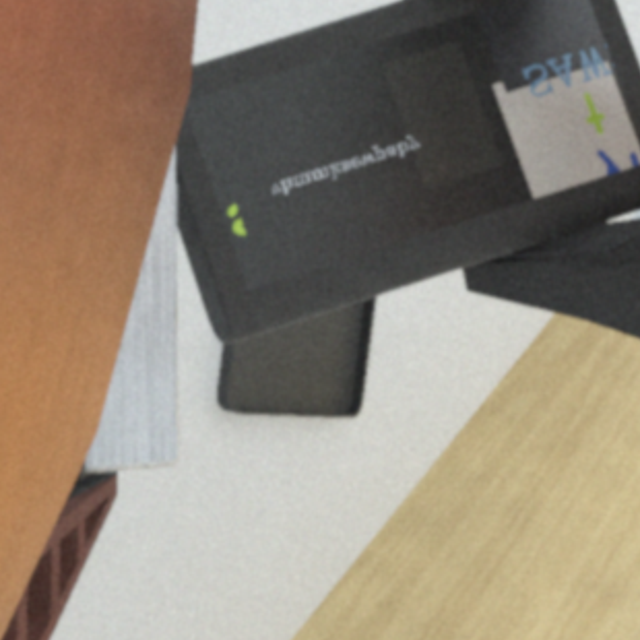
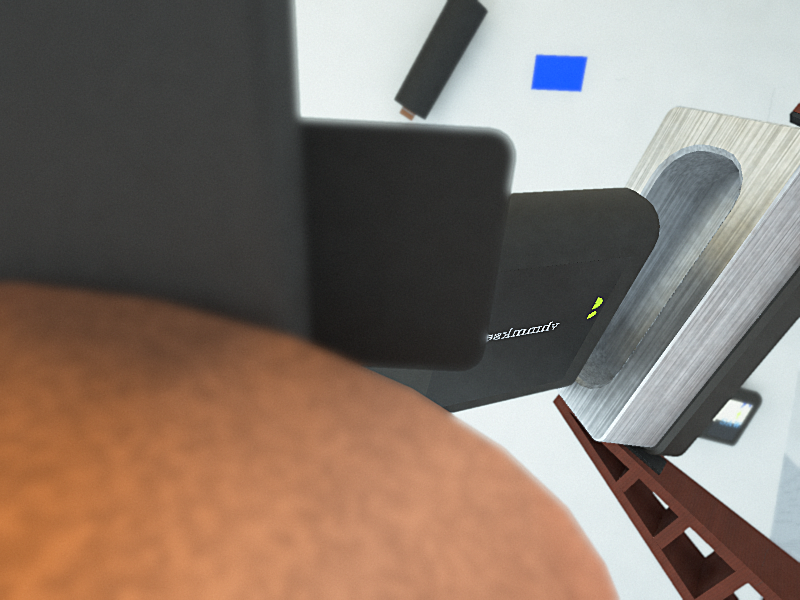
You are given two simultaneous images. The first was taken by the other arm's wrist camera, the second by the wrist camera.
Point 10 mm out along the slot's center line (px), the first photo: (199, 258)
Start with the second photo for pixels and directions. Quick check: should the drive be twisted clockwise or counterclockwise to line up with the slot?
counterclockwise
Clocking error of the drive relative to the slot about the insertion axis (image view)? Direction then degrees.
CW 10 deg
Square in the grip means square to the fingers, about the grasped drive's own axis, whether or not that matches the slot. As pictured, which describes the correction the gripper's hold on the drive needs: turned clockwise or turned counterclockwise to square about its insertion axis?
It needs to be turned counterclockwise.
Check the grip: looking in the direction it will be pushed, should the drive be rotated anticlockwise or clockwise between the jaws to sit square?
It should be rotated anticlockwise between the jaws.
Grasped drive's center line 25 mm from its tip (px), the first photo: (313, 172)
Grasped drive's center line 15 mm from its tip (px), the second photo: (530, 306)
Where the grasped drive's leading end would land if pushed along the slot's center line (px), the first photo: (144, 215)
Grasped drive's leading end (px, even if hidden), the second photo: (588, 298)
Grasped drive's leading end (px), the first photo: (181, 215)
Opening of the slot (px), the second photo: (634, 274)
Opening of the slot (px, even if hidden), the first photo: (146, 260)
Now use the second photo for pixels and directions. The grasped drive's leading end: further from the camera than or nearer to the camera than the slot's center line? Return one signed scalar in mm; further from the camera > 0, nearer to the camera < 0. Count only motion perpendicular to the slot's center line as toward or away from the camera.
2.8
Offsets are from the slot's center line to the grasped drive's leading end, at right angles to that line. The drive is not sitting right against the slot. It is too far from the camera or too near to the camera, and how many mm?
Too far from the camera, by 2.8 mm.
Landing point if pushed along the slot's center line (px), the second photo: (612, 304)
